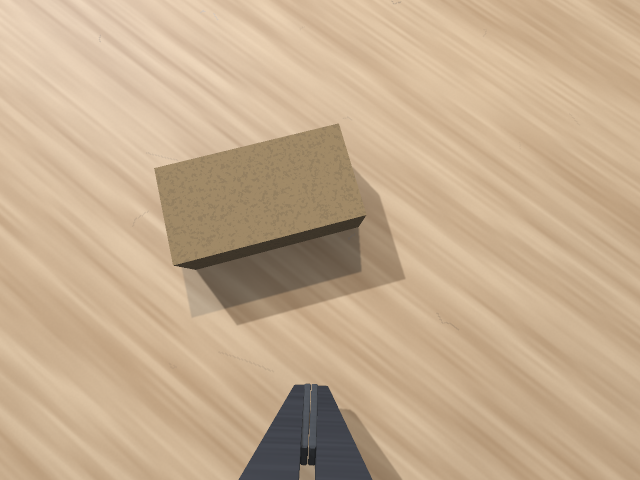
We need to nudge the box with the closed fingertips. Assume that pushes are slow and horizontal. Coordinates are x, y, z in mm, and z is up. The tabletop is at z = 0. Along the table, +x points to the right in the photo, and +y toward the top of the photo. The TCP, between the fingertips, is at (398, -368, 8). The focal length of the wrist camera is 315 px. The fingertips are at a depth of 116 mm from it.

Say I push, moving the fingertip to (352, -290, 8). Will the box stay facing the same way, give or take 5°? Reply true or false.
false

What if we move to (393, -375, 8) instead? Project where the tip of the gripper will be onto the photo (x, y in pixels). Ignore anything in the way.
(295, 414)

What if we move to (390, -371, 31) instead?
(281, 431)
